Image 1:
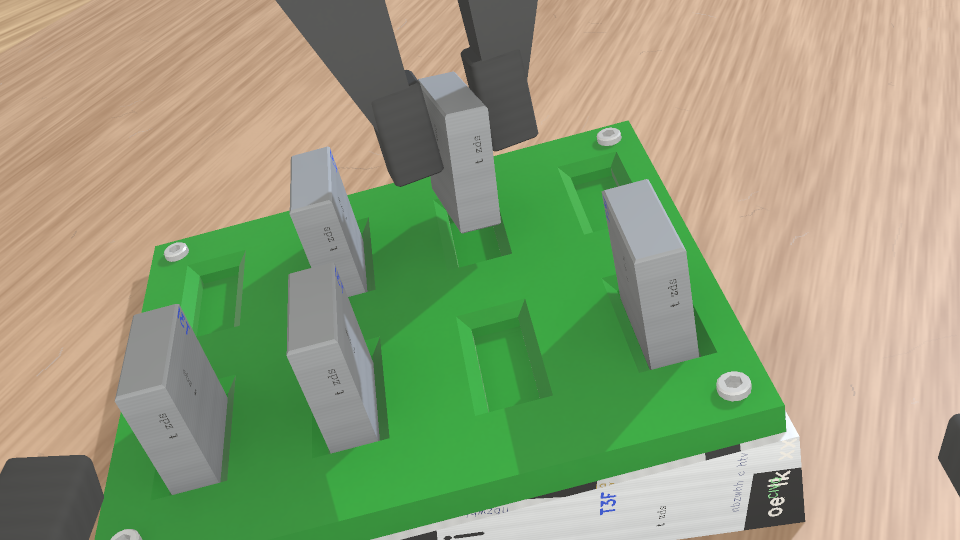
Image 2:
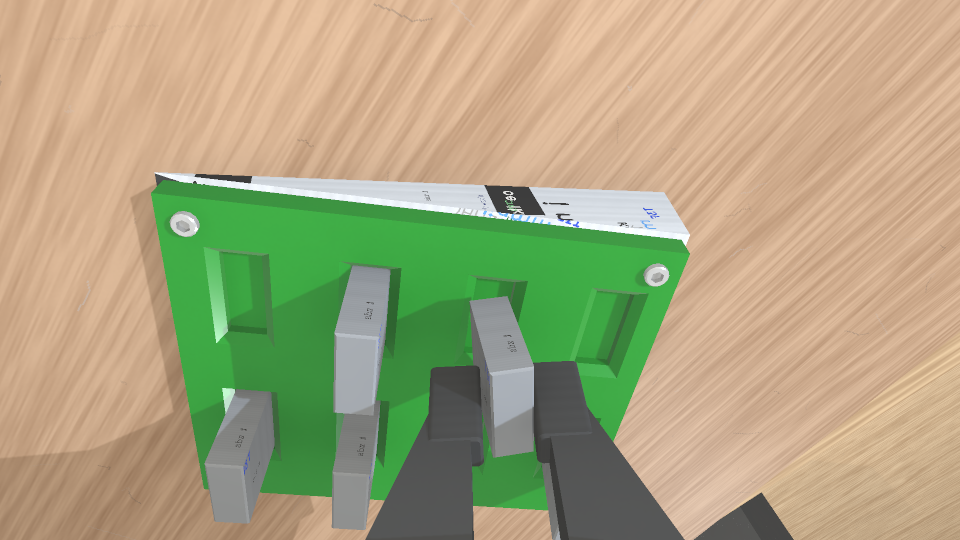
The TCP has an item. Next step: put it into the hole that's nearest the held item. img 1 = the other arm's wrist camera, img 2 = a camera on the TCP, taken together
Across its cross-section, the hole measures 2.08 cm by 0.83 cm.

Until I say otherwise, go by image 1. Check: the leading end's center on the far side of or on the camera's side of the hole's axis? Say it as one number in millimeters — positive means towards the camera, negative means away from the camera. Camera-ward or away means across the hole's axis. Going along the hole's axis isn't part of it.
0.0
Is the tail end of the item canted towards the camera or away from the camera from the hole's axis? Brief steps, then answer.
Leading end at (465, 207)
20 mm back along its center line: (452, 109)
If it were straight, that would be at (440, 116)
The difference has a component of 4.7 px away from the camera
At about 2.62 px/mm, that's 4.7 / 2.62 = 1.8 mm
Its tail end leans asin(1.8 / 20) = 5° that way, so its leading end points towards the camera
=> away
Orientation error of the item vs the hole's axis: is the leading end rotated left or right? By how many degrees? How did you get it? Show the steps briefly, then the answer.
Leading end at (465, 207)
20 mm back along its center line: (452, 109)
If it were straight, that would be at (440, 116)
The difference has a component of 13.5 px right
At about 5.57 px/mm, that's 13.5 / 5.57 = 2.4 mm
Its tail end leans asin(2.4 / 20) = 7° that way, so its leading end points left
=> left, 7°
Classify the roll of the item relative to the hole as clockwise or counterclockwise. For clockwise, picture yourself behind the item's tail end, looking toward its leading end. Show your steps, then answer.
Across its leading end, its midline runs from (448, 211) to (482, 202)
Matched to the hole, that would run from (447, 209) to (483, 204)
So it's rolled about 10° counterclockwise
=> counterclockwise
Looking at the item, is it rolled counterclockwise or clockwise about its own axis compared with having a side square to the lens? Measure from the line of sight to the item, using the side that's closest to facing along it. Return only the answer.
counterclockwise
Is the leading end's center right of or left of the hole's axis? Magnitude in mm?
left, 0.1 mm
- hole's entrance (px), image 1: (470, 225)
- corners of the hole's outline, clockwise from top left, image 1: (444, 202), (484, 191), (500, 250), (456, 261)
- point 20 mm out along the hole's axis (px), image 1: (446, 137)
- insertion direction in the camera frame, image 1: [0.22, 0.77, 0.60]
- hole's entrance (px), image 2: (489, 324)
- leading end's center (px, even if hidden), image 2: (489, 337)
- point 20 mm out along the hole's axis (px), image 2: (493, 392)
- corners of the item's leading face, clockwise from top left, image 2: (471, 301), (504, 297), (506, 371), (475, 375)
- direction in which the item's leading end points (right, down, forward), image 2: [-0.16, -0.49, 0.86]
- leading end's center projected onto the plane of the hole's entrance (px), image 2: (488, 324)
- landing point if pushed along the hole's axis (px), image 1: (470, 225)
